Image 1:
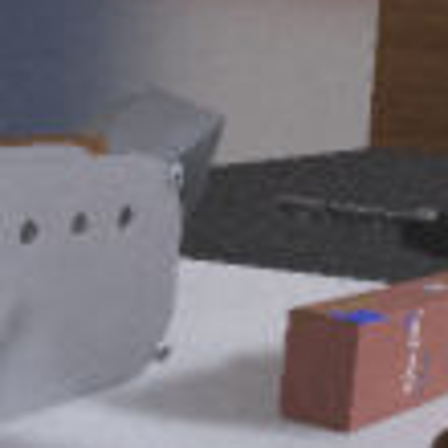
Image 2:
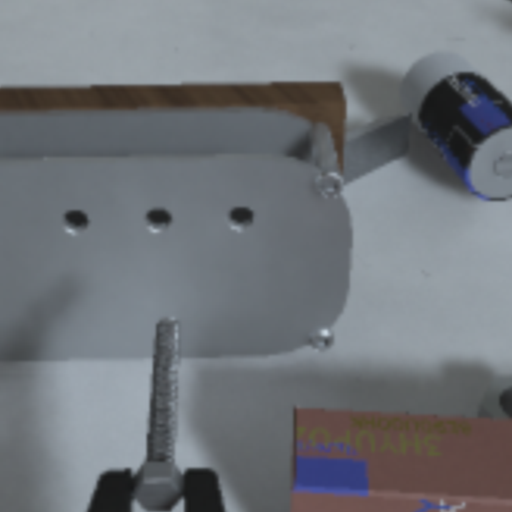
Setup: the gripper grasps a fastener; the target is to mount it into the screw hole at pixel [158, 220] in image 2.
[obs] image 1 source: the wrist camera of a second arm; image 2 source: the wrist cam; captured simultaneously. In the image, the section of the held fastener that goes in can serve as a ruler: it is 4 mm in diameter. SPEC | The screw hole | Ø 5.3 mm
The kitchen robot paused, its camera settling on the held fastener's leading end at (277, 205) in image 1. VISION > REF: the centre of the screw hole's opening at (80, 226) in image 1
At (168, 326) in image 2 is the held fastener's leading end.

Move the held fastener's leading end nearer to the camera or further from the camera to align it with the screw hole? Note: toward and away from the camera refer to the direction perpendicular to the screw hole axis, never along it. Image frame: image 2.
Further

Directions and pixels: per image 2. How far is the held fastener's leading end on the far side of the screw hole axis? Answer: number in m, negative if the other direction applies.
-0.010

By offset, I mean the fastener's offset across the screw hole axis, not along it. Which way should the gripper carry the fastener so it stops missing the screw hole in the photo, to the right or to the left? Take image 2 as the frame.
It should carry it to the left.

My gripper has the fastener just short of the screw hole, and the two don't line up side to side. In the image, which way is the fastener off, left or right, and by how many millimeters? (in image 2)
Right, 3 mm

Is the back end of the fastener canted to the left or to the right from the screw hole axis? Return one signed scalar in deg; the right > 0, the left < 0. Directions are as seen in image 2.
0

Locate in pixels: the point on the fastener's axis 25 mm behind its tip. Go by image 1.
(396, 222)

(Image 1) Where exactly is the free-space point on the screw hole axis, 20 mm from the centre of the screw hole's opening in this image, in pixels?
(161, 239)

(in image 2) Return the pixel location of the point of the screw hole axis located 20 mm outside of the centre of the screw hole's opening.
(152, 282)

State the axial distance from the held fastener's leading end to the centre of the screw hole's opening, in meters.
0.043 m

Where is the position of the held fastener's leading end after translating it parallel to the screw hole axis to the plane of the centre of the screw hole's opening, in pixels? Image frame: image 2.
(177, 180)

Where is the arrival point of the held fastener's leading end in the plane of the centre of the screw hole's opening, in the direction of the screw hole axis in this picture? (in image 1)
(95, 178)

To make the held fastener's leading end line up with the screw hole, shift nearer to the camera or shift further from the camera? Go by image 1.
Nearer

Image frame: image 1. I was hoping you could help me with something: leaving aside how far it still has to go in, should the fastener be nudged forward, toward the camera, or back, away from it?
forward
